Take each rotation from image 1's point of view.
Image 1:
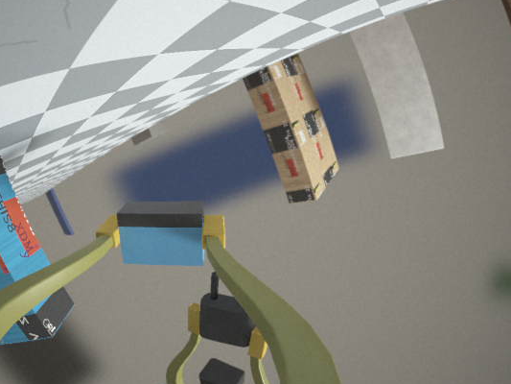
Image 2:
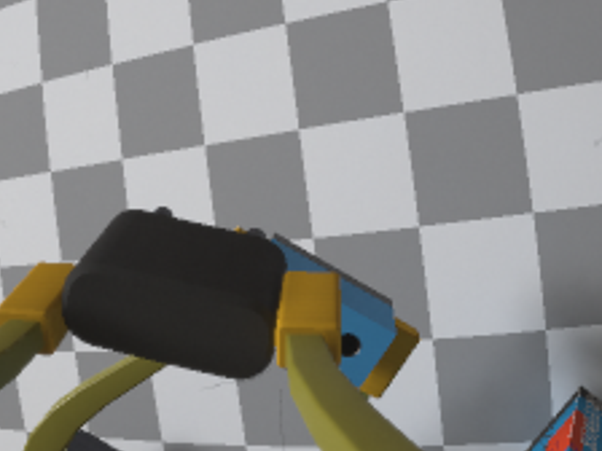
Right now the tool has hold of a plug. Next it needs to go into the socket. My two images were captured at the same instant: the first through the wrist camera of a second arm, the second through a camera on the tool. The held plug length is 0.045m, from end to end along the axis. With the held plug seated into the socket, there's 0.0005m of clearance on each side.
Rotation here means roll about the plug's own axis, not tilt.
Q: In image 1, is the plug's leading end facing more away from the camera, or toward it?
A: toward

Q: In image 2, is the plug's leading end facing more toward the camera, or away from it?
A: away

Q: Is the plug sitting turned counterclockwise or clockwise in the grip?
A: counterclockwise
